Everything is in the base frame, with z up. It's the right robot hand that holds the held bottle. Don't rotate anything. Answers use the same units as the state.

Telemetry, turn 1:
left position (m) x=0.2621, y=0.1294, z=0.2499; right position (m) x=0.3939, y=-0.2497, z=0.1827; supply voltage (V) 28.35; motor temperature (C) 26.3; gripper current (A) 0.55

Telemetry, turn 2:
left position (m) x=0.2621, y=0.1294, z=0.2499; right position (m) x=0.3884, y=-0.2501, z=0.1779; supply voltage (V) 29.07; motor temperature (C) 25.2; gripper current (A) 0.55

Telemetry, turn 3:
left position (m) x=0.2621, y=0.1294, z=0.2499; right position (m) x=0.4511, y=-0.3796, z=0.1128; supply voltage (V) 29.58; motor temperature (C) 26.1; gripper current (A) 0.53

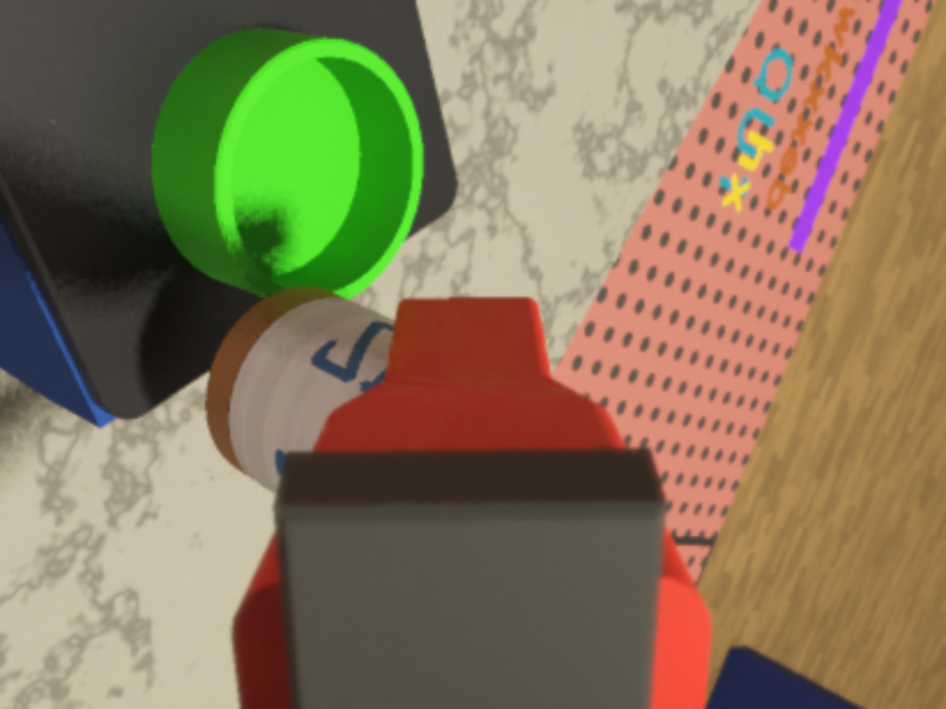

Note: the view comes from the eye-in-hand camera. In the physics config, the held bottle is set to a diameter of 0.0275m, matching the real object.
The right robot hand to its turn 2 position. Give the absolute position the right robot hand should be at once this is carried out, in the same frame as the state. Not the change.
x=0.3884, y=-0.2501, z=0.1779
